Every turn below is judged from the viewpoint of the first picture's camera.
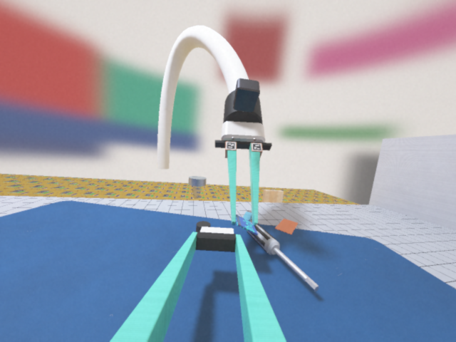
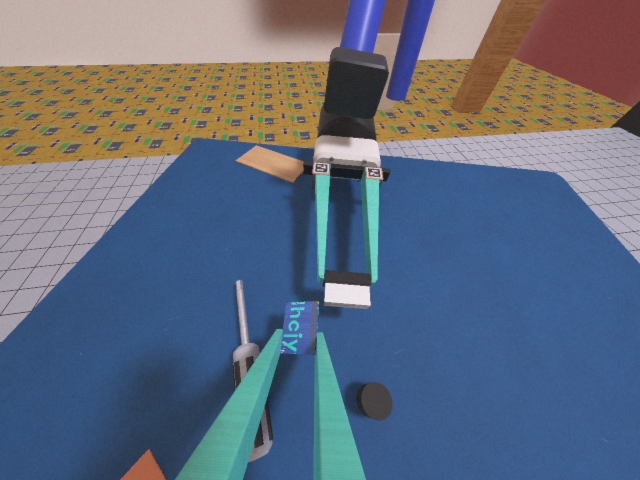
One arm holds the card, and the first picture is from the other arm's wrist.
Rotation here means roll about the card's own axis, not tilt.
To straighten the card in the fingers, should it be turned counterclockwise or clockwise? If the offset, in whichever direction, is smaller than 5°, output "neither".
counterclockwise
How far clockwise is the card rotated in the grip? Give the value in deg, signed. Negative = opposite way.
24
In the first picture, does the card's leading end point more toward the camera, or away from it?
toward
